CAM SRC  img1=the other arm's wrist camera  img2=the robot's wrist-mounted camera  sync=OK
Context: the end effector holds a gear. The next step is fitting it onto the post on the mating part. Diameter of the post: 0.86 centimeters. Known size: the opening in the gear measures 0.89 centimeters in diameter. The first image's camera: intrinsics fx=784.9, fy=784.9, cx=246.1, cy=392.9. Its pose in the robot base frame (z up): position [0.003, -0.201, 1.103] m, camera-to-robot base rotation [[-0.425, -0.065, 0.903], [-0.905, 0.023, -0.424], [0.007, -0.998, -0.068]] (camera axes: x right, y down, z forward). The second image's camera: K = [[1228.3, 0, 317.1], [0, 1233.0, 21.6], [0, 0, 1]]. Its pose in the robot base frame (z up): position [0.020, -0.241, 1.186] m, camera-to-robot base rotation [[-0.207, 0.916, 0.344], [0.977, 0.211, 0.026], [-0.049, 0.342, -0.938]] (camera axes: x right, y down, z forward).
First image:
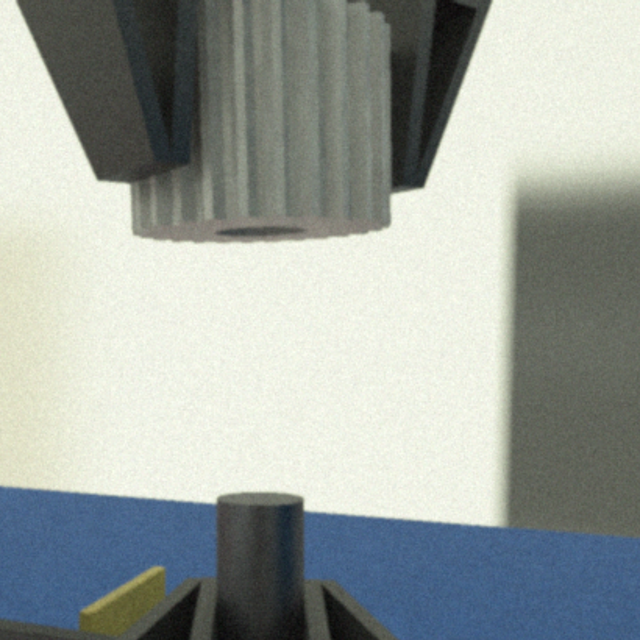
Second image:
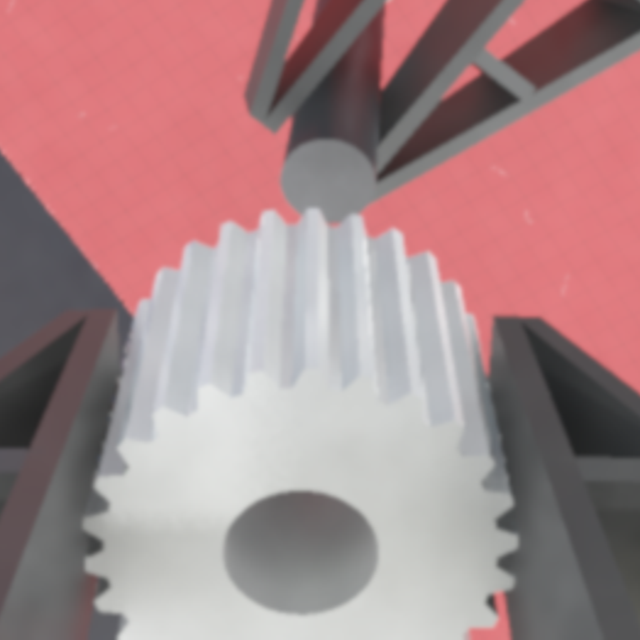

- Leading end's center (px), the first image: (261, 231)
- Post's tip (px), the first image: (260, 497)
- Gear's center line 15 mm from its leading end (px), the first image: (256, 71)
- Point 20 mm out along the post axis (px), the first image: (260, 292)
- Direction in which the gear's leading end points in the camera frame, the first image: [0.03, 0.99, 0.10]
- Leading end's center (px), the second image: (303, 365)
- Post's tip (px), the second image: (327, 182)
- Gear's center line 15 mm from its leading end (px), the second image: (301, 518)
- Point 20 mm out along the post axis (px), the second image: (310, 315)
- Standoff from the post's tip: 25.8 mm
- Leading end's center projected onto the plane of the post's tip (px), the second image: (327, 181)
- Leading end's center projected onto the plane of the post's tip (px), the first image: (260, 498)

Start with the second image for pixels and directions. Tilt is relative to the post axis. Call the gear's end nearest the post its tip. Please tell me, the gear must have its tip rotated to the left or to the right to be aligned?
To the right.

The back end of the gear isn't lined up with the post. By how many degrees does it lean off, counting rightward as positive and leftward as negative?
+4°

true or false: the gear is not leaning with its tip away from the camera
false
